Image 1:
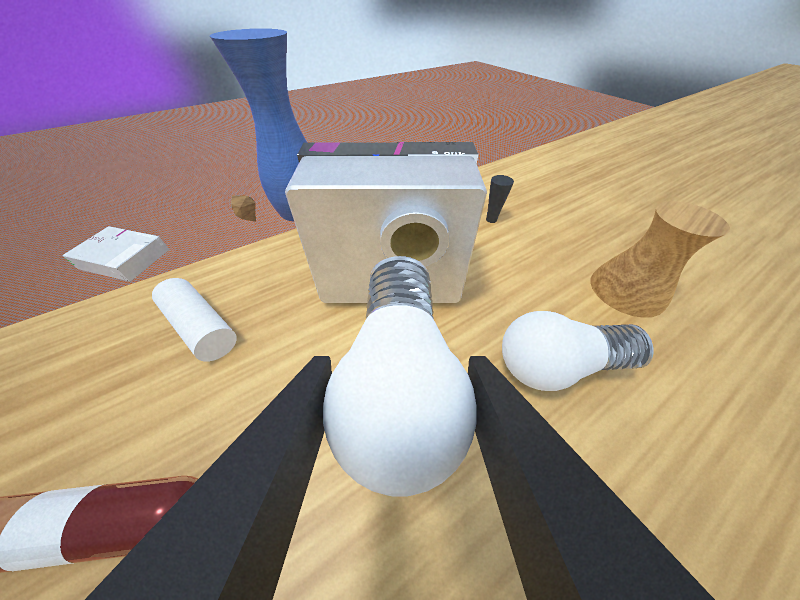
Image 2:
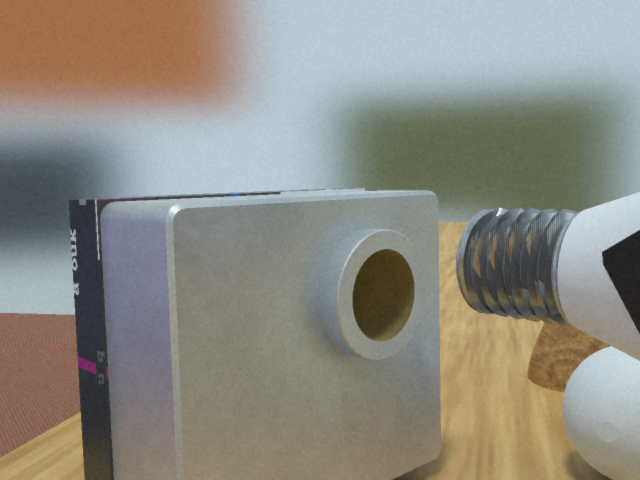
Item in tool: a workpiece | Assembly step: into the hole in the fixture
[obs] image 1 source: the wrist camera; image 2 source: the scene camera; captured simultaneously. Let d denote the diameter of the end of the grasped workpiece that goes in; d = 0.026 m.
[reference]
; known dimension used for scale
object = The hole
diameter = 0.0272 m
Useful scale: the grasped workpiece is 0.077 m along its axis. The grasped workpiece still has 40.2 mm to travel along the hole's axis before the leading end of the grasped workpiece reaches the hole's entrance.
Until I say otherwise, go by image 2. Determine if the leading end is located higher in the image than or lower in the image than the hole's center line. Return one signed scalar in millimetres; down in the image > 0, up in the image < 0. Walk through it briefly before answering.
Leading end at x=485, y=260, hole at x=384, y=295
Gap along the axis ≈ 40.2 mm
Pushed straight in, it lands at x=364, y=250
Its miss has a component of 41.9 px up in the image
Scale that way ≈ 3.47 px/mm
Offset = 41.9 / 3.47 = 12.1 mm
Answer: -12.1
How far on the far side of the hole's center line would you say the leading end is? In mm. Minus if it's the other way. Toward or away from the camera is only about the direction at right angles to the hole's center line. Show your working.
Image 2: leading end at x=485, y=260, hole at x=384, y=295
Image 1: leading end at x=399, y=277, hole at x=414, y=243
Let g be the gap along the axis, d the offset away from image 2's camera, and s the offset downward in image 2
s ≈ -12.1 mm
In image 2 it looks 22.8 mm out along the axis: 0.75 g + 0.66 d + 0.03 s = 22.8
In image 1 it looks -7.1 mm across the axis (right is positive): 0.96 d - 0.26 s = -7.1
Solving: g = 40.3 mm, d = -10.7 mm
Answer: -10.7
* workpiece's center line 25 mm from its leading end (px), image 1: x=399, y=325
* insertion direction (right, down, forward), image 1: [0.00, -0.75, 0.66]
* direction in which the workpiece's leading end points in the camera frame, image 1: [0.00, -0.75, 0.66]
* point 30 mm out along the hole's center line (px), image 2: x=470, y=307
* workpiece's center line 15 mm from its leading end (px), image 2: x=541, y=265
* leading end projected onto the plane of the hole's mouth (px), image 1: x=399, y=222
